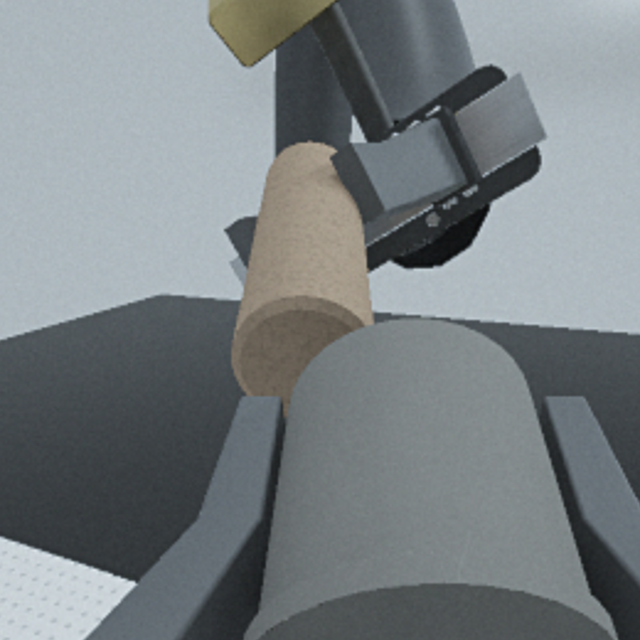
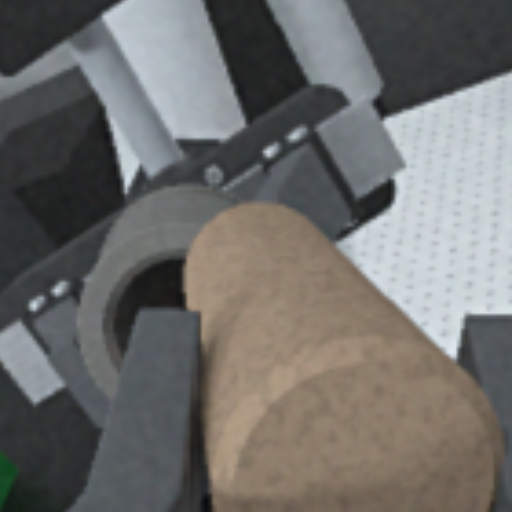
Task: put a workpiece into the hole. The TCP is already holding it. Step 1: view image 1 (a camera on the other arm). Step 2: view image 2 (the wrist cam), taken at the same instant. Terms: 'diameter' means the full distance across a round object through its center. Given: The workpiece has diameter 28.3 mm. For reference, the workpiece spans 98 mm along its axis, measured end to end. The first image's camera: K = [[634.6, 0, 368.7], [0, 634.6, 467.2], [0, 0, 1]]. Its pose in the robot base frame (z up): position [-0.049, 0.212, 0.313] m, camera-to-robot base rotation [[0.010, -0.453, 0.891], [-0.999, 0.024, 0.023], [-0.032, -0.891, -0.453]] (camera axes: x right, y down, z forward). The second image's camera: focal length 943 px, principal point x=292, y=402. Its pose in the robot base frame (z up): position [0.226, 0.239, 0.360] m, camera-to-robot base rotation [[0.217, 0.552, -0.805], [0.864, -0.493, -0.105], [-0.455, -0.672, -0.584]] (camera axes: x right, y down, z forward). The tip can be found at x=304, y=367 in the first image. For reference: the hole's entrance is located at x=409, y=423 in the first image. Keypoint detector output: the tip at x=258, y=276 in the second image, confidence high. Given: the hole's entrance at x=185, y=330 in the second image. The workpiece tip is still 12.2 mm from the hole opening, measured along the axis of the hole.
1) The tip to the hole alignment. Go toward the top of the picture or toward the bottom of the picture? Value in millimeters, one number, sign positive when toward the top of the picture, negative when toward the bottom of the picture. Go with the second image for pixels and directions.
-13

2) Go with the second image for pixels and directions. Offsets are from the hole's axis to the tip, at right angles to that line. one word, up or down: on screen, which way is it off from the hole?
up

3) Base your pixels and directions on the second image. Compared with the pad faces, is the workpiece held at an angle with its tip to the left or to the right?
left

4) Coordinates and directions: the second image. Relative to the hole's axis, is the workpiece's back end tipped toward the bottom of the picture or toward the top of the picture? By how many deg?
0°

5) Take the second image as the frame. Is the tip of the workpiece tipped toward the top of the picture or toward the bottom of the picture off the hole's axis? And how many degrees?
0°

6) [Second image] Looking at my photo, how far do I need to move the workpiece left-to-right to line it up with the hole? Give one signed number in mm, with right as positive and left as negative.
-15 mm

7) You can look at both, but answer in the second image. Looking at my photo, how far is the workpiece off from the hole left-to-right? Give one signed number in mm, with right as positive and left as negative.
+15 mm

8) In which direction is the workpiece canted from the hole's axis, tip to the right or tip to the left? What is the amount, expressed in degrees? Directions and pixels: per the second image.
left, 3°
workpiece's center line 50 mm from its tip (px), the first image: x=309, y=256
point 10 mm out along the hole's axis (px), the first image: x=406, y=390
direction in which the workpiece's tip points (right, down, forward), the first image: [0.05, 0.67, -0.74]
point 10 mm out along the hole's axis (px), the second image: x=183, y=343
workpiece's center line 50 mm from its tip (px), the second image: x=295, y=348
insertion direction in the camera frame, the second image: [-0.08, -0.33, 0.94]
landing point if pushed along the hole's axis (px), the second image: x=256, y=263
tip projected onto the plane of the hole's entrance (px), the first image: x=299, y=407
